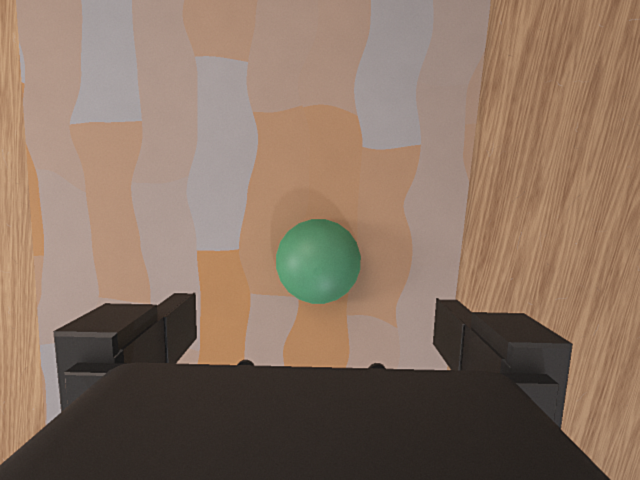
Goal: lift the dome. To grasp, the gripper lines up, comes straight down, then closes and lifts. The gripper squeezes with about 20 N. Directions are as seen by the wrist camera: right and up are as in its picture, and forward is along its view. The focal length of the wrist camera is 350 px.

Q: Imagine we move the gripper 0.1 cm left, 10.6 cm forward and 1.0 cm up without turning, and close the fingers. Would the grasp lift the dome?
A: No
